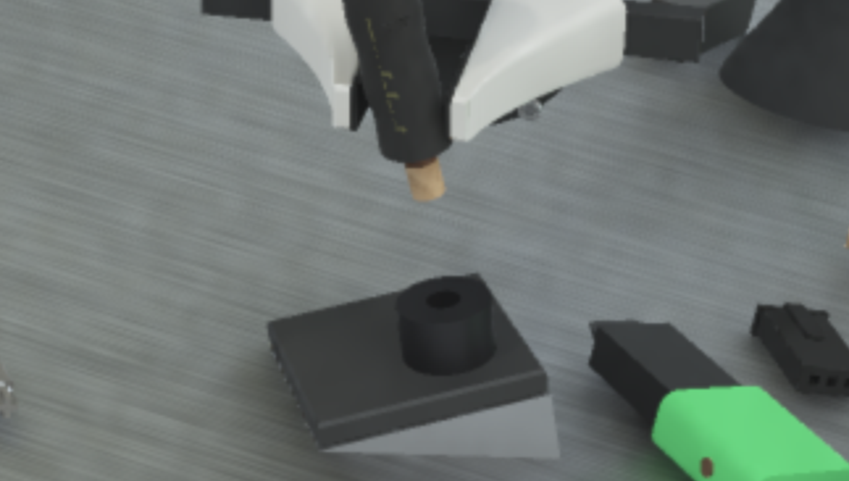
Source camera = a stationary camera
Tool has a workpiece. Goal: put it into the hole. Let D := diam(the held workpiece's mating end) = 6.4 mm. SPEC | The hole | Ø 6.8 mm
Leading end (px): (429, 193)
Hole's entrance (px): (443, 299)
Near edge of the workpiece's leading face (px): (429, 200)
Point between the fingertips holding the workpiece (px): (400, 114)
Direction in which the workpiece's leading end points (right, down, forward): [0.23, 0.84, 0.49]
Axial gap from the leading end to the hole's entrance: 22.0 mm
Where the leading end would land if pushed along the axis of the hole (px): (440, 295)
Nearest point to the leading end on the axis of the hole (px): (431, 197)
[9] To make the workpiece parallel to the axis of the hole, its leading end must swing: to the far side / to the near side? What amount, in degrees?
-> Far side, 2 degrees
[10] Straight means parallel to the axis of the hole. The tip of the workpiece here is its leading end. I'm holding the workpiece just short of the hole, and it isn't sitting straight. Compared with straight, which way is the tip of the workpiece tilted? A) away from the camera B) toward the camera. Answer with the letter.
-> B
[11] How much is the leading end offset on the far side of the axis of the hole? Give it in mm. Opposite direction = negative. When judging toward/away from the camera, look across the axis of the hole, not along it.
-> 1.8
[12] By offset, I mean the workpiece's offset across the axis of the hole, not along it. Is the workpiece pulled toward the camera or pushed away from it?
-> pushed
